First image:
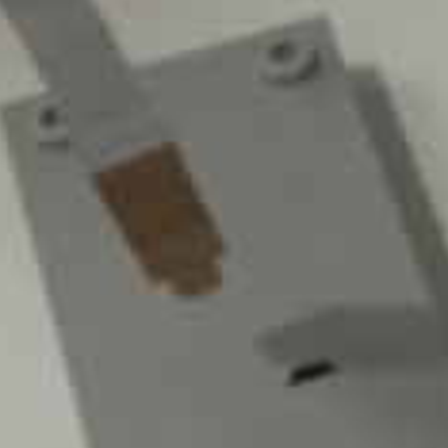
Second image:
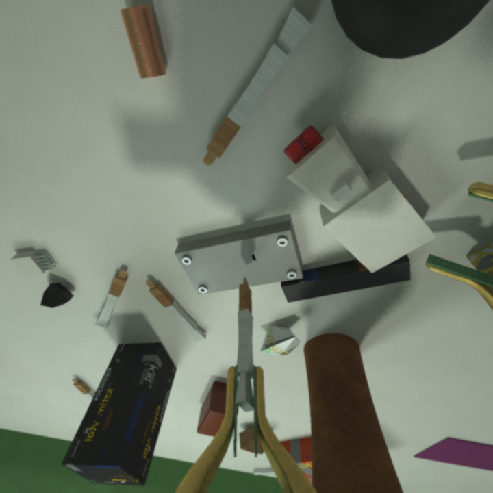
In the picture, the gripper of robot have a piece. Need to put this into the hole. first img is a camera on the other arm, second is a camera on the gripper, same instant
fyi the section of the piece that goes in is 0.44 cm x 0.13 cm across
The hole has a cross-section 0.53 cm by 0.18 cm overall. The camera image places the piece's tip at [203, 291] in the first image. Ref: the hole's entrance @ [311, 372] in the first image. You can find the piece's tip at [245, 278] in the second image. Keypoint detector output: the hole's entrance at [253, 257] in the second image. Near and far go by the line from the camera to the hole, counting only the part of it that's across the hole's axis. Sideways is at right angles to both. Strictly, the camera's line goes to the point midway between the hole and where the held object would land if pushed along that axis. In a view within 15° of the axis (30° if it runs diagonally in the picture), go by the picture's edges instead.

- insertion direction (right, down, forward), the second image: [0.07, -0.61, 0.79]
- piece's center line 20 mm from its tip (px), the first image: [133, 161]
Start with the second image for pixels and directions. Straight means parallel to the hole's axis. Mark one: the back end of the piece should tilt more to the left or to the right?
left
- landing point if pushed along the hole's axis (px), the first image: [225, 341]
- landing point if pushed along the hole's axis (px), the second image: [246, 268]
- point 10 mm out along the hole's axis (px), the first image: [289, 311]
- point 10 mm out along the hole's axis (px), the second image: [252, 270]
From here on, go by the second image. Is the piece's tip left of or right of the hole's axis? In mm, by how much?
3.4 mm left
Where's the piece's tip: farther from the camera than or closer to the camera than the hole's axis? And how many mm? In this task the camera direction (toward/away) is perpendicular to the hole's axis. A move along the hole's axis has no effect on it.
8.4 mm farther
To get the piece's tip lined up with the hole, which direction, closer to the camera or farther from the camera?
closer
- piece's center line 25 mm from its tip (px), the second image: [245, 316]
